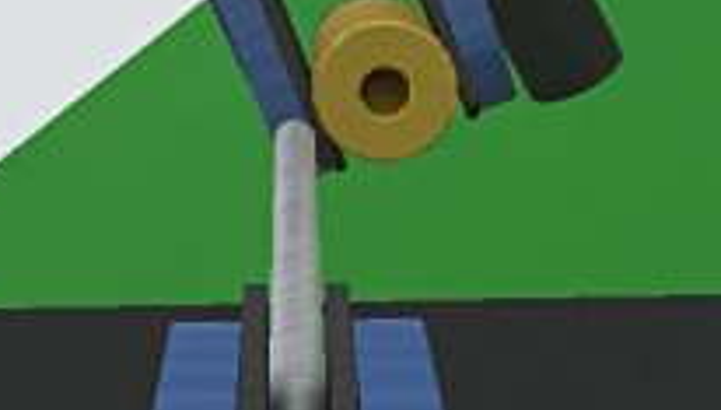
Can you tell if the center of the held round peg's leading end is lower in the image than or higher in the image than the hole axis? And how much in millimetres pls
2.1 mm lower
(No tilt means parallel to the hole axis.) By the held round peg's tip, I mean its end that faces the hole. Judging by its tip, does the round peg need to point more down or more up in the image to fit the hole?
down
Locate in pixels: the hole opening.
(385, 92)
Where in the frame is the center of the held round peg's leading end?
(294, 138)
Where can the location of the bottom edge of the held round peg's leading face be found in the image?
(295, 156)
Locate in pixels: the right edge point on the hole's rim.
(410, 92)
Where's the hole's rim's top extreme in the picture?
(385, 68)
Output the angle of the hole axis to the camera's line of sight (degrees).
12
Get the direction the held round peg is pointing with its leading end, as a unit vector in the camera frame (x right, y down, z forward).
[-0.02, -0.30, 0.95]
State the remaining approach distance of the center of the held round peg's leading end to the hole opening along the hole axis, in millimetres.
Can't tell exactly from nearly end-on: roughly 0 to 18 mm. A side view would settle it.
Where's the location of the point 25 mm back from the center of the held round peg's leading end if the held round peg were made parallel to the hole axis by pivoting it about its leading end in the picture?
(294, 199)
